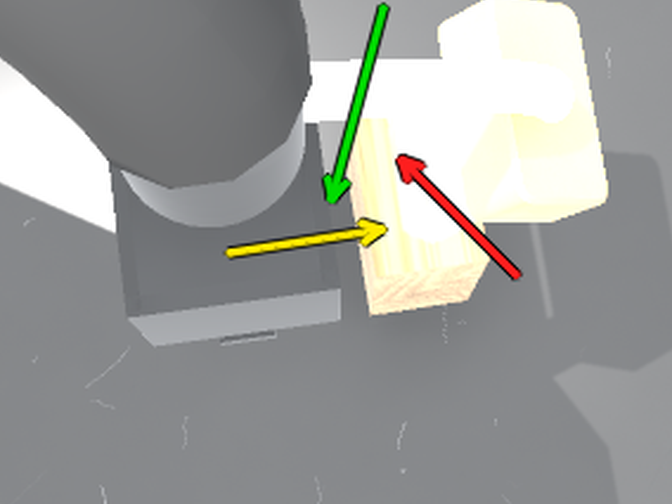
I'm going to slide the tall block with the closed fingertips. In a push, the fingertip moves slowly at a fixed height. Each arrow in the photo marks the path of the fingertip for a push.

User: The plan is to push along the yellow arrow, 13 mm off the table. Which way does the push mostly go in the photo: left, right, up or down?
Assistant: right

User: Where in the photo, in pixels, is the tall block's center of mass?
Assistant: (411, 208)

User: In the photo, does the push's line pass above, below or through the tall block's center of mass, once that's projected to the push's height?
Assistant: Through it

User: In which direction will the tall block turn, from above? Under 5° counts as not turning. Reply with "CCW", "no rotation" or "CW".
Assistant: no rotation
